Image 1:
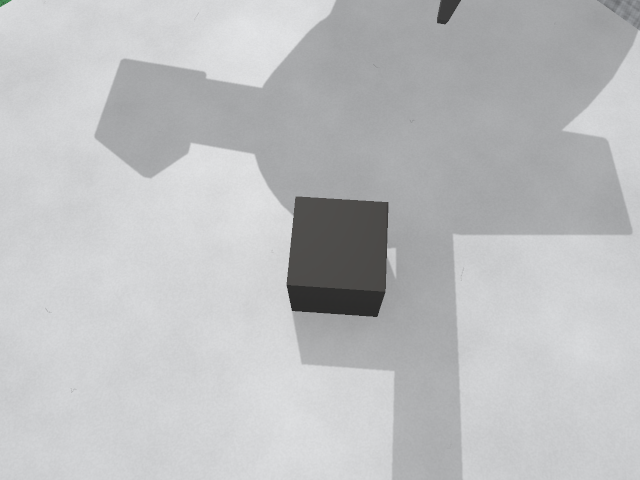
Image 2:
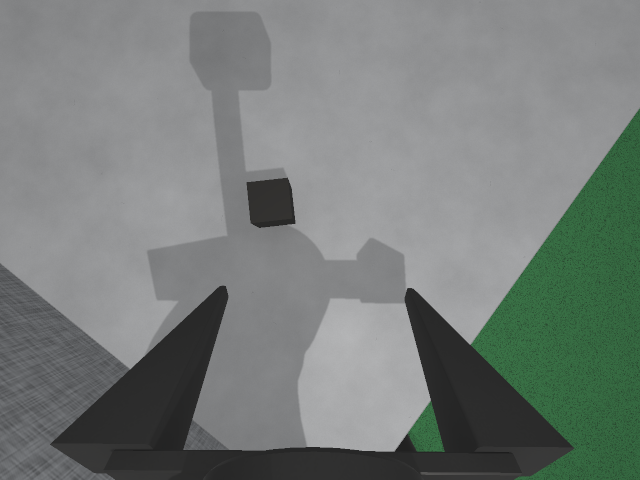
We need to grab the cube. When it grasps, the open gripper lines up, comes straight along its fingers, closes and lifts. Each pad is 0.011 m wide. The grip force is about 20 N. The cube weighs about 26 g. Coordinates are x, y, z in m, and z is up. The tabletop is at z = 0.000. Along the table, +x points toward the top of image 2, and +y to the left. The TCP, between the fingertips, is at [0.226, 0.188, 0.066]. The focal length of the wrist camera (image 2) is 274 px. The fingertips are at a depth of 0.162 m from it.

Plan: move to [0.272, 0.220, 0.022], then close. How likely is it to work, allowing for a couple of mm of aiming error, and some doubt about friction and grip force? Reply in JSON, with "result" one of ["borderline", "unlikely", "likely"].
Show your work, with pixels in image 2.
Open fingertips: [205, 223] and [344, 225]
Their height above the table: 0.022 m
Way in: clear.
The fingers overlap it by 0.007 m from their tips.
They meet a corner or a slope.
That's too steep for friction to hold.
Answer: {"result": "unlikely"}

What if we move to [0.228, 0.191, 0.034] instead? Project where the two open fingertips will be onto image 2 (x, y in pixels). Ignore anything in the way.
[237, 282] and [386, 284]

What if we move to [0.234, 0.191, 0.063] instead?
[224, 276] and [400, 279]

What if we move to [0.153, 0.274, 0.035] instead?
[113, 393] and [269, 395]

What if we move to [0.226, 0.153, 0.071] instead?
[286, 292] and [470, 294]

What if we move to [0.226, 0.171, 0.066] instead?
[255, 290] and [433, 293]

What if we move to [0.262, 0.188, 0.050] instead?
[236, 233] and [396, 235]
